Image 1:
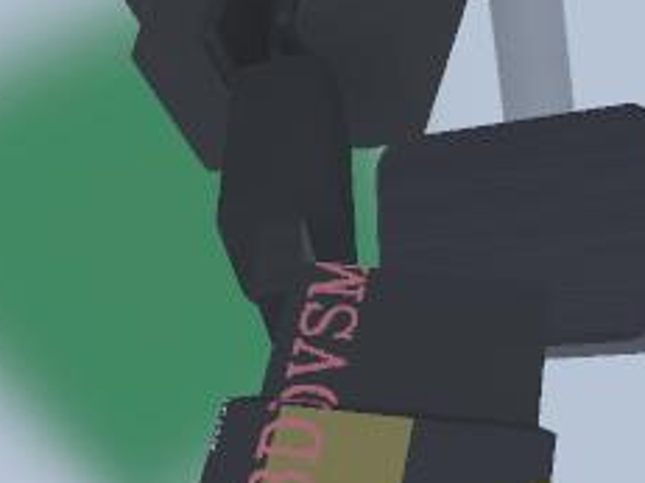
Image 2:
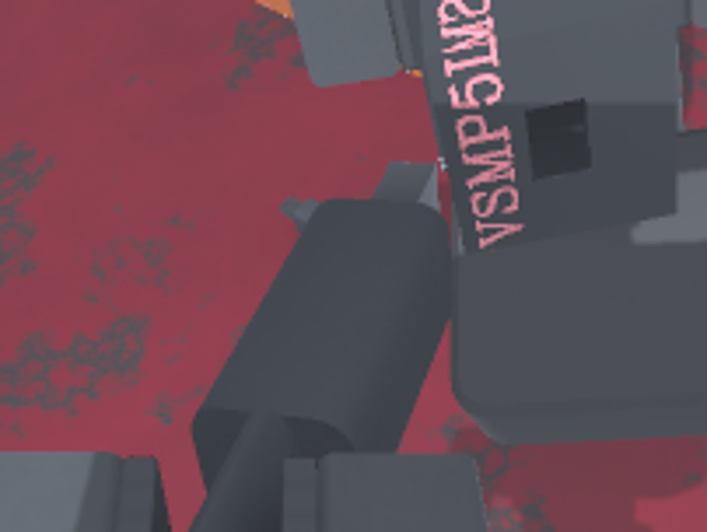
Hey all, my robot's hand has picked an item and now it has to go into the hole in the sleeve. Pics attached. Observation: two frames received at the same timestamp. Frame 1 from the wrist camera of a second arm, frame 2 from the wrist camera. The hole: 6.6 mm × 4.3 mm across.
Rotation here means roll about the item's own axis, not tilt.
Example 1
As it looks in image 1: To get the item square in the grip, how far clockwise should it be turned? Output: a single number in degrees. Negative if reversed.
-7
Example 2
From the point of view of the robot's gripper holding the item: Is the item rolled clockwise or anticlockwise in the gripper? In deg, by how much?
7° anticlockwise
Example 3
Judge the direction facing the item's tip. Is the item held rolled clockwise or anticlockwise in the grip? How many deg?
7° clockwise
